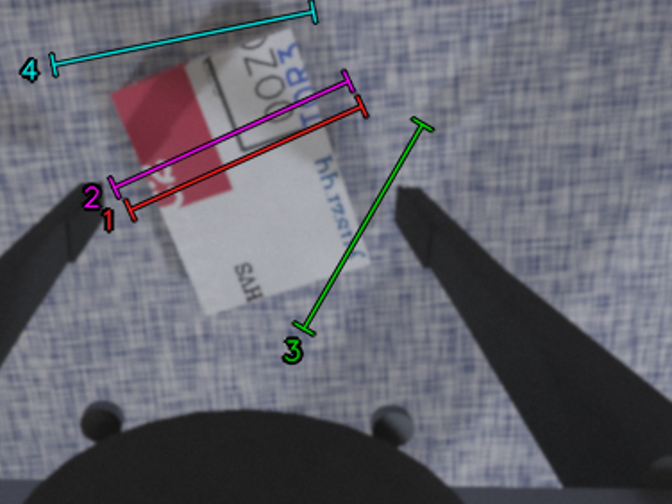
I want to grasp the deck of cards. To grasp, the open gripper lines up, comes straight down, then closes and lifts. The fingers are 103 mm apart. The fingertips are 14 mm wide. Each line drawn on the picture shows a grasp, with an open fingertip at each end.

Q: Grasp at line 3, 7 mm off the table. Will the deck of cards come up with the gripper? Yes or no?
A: No
